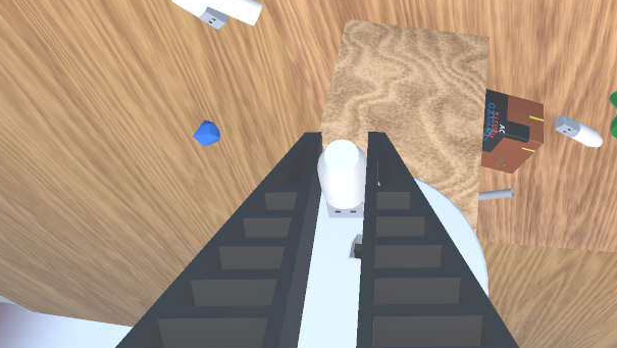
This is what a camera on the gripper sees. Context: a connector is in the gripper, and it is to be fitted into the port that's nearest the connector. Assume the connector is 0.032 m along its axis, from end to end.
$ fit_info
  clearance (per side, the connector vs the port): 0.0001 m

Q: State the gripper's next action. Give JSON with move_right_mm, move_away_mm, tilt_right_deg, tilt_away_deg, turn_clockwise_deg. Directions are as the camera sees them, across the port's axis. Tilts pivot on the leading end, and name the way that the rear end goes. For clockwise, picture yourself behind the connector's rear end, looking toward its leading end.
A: {"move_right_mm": 3.8, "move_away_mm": 4.4, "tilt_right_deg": 0, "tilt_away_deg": 7, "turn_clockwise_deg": 9}
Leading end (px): [346, 203]
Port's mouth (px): [364, 247]
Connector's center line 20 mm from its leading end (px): [343, 175]
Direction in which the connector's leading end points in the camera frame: [-0.05, 0.48, 0.88]
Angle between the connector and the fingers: 53°
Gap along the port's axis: 45 mm
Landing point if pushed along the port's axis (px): [353, 263]
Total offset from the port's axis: 6 mm
